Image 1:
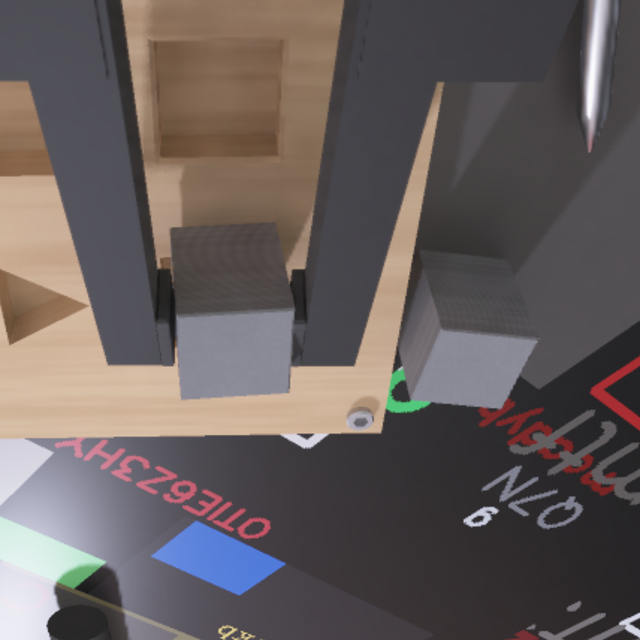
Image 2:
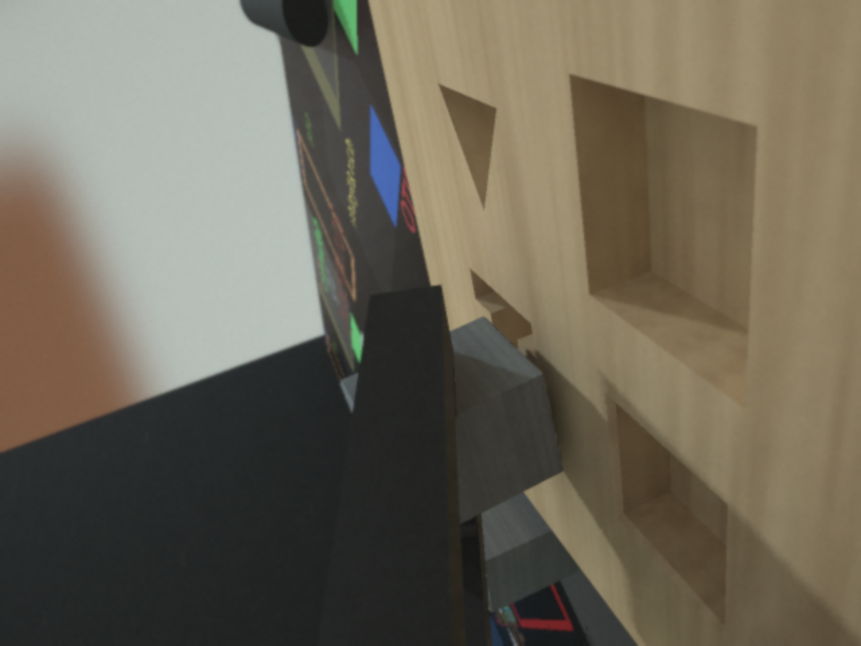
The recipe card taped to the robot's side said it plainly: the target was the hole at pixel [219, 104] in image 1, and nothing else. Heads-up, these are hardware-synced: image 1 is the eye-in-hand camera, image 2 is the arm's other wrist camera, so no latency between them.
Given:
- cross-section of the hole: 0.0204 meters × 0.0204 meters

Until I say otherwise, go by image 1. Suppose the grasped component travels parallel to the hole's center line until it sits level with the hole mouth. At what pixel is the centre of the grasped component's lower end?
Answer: [222, 259]

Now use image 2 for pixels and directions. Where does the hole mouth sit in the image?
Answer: [662, 511]

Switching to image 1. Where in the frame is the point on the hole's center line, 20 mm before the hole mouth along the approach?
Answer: [221, 168]

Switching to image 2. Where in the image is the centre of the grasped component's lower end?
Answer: [524, 390]

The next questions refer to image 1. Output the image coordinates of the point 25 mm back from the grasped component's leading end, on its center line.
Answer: [235, 356]

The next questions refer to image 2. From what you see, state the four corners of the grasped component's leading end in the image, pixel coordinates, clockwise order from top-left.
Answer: [485, 315], [544, 373], [565, 470], [508, 405]

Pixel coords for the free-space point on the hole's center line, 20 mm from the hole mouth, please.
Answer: [514, 580]

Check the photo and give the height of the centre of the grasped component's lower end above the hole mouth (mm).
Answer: 2.5 mm

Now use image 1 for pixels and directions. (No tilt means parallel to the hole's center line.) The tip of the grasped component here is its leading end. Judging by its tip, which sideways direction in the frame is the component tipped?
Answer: Left

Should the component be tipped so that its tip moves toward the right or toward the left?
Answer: Its tip should move toward the right.

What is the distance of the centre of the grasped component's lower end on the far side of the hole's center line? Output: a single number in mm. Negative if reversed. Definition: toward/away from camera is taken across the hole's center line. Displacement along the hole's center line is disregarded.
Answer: 31.2

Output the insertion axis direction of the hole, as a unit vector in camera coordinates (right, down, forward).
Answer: [-0.02, -0.71, 0.70]

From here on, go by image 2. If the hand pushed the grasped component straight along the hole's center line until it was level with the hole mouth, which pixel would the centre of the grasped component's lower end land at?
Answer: [538, 385]

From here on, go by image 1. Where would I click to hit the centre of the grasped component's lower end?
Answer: [222, 267]

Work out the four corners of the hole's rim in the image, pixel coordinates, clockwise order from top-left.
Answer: [153, 43], [283, 42], [278, 158], [160, 160]

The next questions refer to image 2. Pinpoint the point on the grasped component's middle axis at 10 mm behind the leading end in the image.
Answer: [467, 418]
